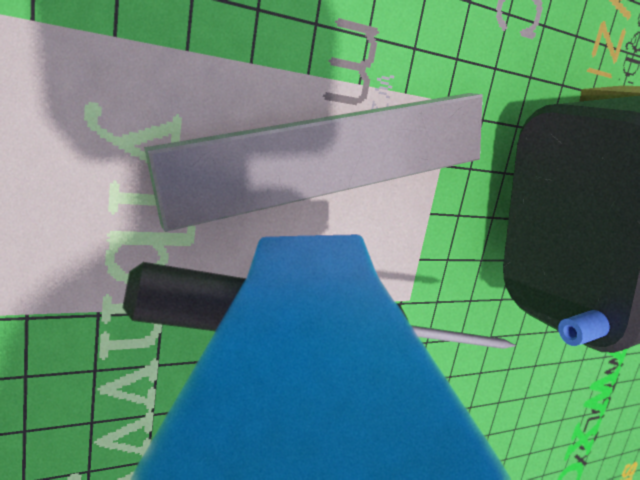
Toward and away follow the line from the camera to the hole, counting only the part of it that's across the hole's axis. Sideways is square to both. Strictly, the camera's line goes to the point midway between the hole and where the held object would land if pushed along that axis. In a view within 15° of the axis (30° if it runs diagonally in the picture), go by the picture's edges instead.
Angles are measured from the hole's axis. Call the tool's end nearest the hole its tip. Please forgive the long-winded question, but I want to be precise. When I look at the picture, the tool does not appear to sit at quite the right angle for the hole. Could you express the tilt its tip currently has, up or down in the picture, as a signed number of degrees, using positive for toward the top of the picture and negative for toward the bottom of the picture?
-21°
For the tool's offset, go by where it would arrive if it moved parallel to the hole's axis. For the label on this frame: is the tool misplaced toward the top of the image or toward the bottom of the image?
Top
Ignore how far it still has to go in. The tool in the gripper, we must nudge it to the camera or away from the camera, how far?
To the camera, 1.3 mm.
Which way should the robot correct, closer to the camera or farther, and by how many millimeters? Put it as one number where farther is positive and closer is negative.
-1.3 mm
